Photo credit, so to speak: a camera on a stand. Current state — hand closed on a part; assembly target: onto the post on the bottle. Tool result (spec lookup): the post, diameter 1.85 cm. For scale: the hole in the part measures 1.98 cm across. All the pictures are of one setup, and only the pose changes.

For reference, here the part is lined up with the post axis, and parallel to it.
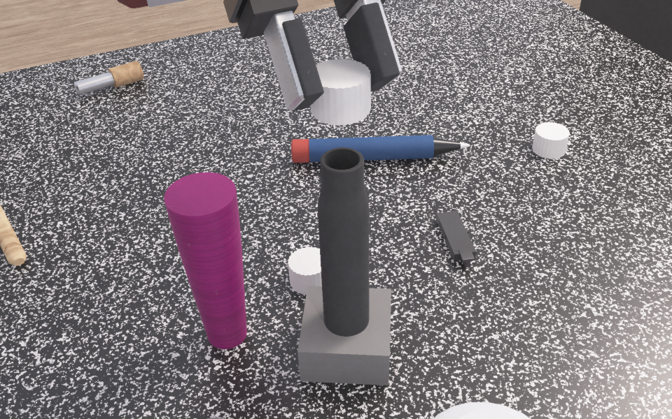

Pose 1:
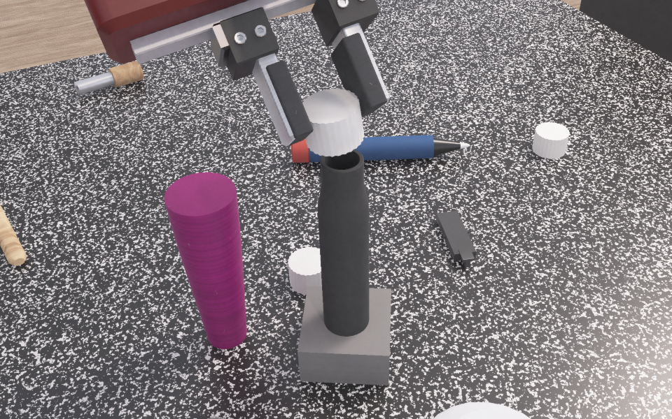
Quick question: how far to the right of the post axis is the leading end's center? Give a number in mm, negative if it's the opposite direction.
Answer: -2.5
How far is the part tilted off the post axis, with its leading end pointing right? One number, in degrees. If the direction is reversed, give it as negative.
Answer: 7
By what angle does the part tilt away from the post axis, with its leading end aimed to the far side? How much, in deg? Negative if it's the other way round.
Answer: 4

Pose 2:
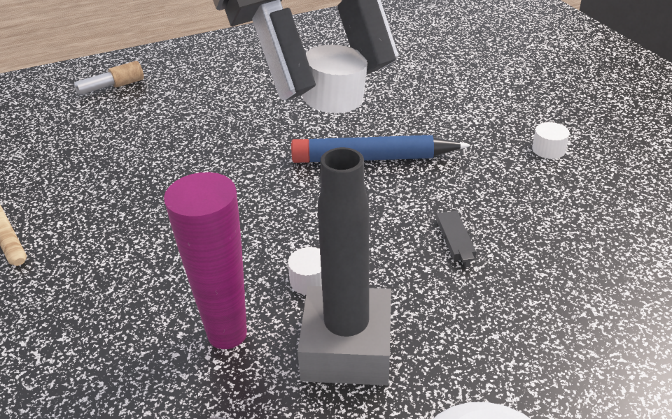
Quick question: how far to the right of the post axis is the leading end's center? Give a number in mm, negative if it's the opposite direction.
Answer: -3.0
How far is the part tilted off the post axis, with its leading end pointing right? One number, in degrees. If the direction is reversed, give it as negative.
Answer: -6
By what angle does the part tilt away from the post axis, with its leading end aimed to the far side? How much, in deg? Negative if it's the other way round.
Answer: 1

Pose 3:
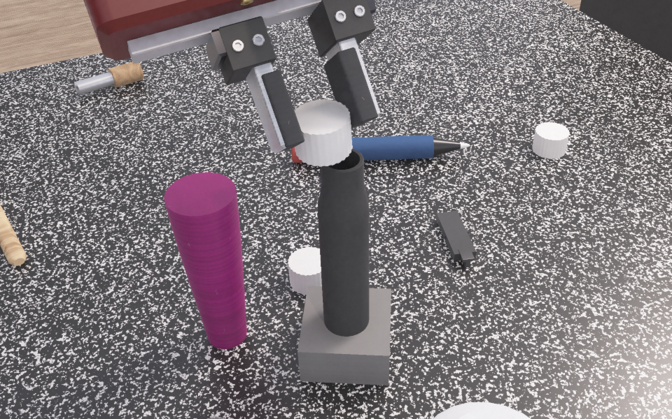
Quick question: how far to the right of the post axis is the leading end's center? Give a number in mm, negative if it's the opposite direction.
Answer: -7.4
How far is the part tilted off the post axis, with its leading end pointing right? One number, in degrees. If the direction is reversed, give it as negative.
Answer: 3
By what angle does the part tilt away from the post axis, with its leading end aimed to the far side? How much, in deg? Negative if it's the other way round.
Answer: 5

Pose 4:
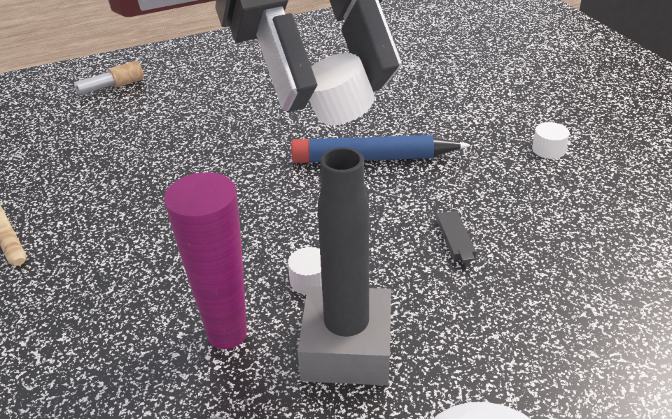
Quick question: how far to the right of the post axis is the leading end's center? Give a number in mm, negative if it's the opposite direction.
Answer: 1.9
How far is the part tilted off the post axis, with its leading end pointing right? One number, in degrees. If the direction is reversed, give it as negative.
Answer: 19
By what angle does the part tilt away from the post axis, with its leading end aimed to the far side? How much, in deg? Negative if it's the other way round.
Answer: 3

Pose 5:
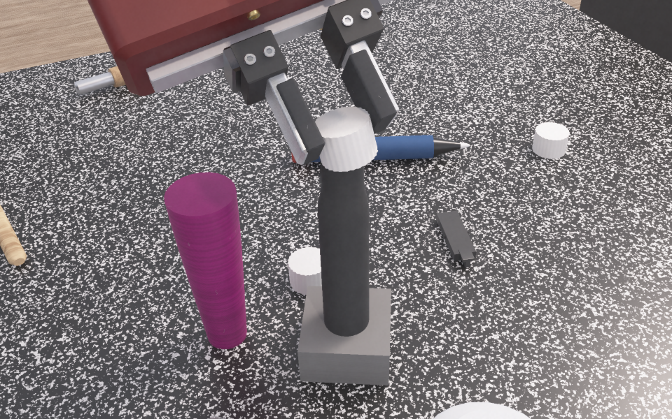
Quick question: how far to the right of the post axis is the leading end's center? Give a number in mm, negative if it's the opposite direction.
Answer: 3.1
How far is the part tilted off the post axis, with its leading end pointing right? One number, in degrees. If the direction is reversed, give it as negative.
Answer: 12
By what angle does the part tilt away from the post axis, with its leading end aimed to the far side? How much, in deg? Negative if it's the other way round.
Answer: -3

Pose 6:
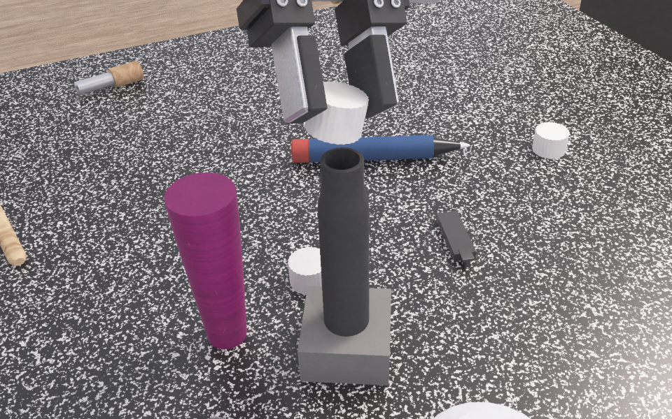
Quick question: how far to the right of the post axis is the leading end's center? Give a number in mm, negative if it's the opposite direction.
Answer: -3.4
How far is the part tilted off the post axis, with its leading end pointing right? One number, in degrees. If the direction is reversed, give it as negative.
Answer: -12
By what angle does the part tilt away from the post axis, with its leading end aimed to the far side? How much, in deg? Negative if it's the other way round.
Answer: -5

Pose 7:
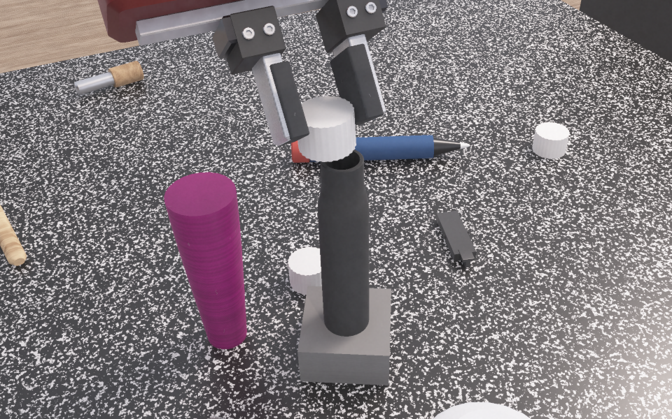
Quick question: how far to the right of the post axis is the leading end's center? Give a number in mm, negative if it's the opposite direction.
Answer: -5.9
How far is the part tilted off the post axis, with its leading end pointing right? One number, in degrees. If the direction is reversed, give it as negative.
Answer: 2
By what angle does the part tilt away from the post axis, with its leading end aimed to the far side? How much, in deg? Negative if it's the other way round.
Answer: 1
